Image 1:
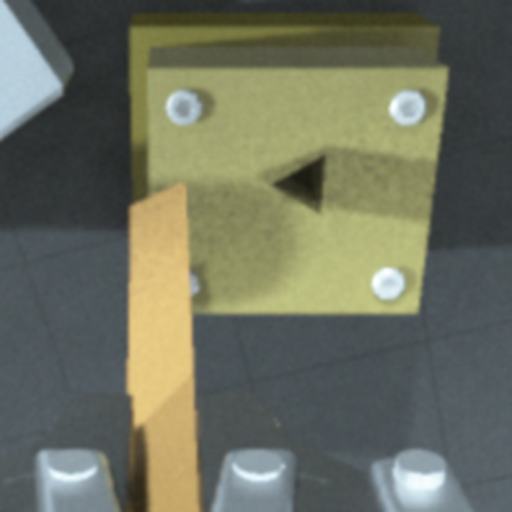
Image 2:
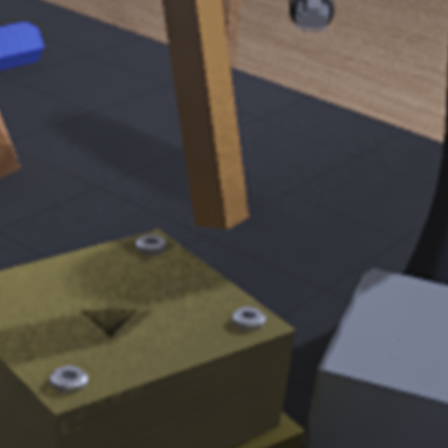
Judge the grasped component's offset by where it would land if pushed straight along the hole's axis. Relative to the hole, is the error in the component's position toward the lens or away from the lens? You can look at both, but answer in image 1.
Toward the lens
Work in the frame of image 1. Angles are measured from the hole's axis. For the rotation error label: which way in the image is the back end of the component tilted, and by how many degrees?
Left, 4°
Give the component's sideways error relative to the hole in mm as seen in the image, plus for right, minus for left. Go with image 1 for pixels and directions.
-21 mm
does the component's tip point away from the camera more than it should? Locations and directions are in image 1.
no
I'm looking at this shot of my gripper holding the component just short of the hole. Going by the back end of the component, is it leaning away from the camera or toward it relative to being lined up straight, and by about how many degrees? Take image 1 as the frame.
Away from the camera, 20°
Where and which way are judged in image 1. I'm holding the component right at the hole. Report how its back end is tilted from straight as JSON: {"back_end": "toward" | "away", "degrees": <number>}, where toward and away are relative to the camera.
{"back_end": "away", "degrees": 20}
